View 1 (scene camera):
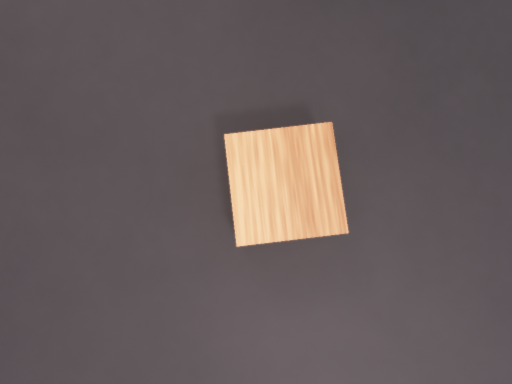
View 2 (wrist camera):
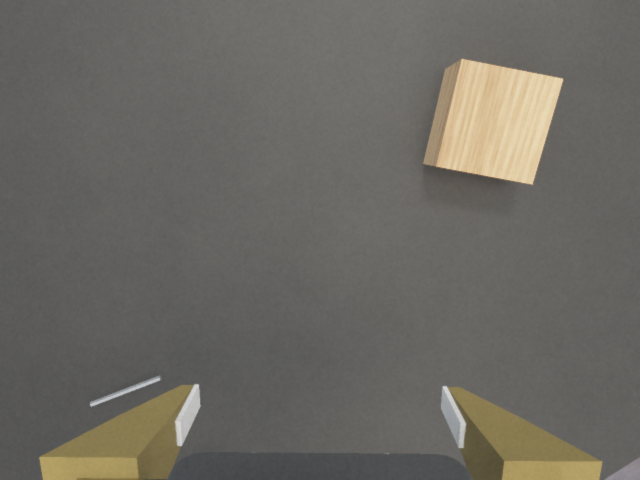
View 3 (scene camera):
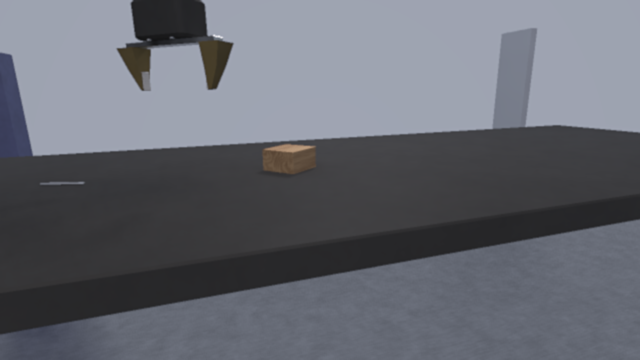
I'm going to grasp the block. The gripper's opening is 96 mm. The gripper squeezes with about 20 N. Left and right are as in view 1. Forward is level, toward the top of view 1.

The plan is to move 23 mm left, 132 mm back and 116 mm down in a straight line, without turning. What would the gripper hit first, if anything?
The block
